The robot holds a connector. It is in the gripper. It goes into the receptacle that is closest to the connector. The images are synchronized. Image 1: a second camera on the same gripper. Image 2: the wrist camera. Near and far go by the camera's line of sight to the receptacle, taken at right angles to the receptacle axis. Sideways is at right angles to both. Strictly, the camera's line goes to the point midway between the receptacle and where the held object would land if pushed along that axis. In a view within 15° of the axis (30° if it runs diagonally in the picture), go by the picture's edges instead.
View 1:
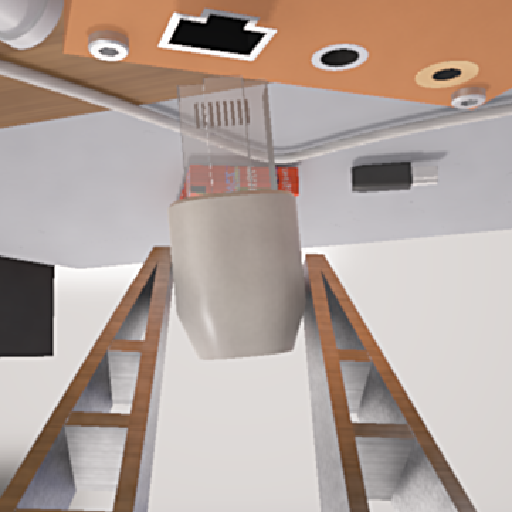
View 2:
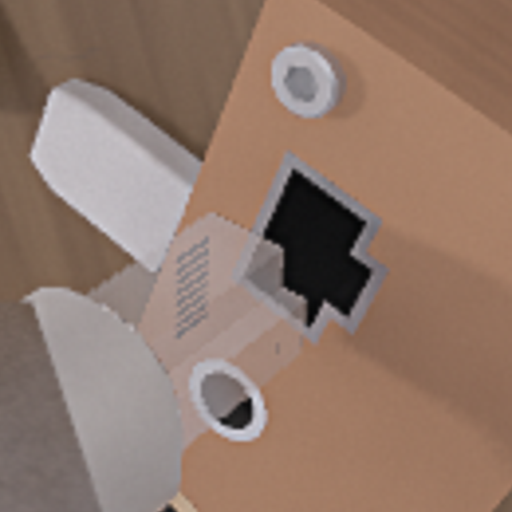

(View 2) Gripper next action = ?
Tilt the connector's back end 6° closer to the camera, pivoting on its tip. Turn it 17° clockwise, as seen from its back end. Shift the connector 1 mm closer to the camera. Then slide it straight in.

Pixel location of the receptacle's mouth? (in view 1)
[216, 38]

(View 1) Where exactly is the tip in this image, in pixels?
[221, 89]

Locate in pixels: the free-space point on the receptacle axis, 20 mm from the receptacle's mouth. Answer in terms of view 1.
[219, 182]

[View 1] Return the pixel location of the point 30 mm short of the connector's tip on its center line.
[241, 314]

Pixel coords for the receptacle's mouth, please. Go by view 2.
[302, 250]

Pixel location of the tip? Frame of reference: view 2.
[246, 293]

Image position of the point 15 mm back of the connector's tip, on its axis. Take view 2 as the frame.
[105, 396]

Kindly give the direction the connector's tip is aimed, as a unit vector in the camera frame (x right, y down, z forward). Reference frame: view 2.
[0.73, -0.52, 0.43]

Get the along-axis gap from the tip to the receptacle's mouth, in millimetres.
7 mm

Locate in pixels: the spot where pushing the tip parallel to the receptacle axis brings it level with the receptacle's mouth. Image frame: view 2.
[296, 253]

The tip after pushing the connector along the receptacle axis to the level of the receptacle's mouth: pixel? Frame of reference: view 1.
[220, 40]

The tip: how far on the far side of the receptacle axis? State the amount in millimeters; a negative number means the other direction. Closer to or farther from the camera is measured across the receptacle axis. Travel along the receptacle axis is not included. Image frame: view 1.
0

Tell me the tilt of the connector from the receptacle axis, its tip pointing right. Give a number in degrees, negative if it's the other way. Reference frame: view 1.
-4
